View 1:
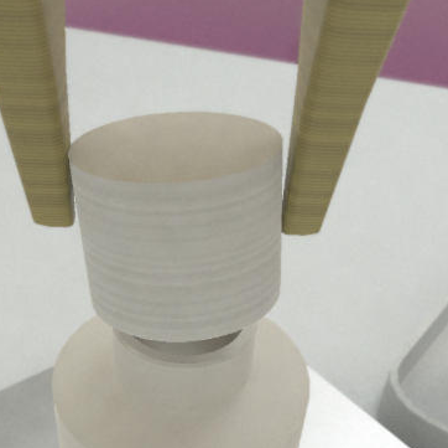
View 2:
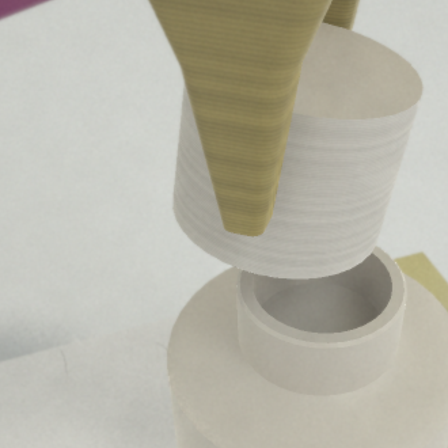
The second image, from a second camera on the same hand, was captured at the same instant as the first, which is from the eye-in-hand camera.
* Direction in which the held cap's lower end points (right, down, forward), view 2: [-0.20, 0.80, 0.57]
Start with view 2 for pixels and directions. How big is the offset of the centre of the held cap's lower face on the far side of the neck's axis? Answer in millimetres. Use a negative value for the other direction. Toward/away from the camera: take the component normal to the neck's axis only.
2
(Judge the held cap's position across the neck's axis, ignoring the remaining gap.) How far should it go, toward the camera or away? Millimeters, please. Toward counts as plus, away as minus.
+2 mm
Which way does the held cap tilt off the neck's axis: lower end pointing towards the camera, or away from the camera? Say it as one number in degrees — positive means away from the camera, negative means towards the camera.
-4
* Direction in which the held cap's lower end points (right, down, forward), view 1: [0.04, 0.85, 0.53]
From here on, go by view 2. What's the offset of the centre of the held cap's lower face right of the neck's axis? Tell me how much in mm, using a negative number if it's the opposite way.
-8
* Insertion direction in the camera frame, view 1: [-0.06, 0.77, 0.63]
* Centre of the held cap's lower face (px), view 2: (277,212)
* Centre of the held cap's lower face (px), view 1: (186,288)
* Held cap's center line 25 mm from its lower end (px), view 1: (176,159)
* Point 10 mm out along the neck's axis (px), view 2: (325,238)
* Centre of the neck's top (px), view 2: (322,281)
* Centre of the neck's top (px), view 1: (184,314)
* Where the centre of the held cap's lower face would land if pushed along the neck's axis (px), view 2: (276,271)
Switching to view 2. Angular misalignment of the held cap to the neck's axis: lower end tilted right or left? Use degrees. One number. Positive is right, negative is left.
-8
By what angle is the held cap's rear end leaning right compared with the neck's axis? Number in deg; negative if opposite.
8
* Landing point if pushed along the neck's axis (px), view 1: (183,341)
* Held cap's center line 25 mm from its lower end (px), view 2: (304,78)
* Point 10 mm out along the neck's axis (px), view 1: (186,275)
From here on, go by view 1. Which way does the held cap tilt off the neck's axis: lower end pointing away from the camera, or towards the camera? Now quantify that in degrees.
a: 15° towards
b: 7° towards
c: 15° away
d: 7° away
b
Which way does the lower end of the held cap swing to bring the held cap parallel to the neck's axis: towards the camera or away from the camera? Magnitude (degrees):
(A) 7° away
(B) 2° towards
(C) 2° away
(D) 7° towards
A
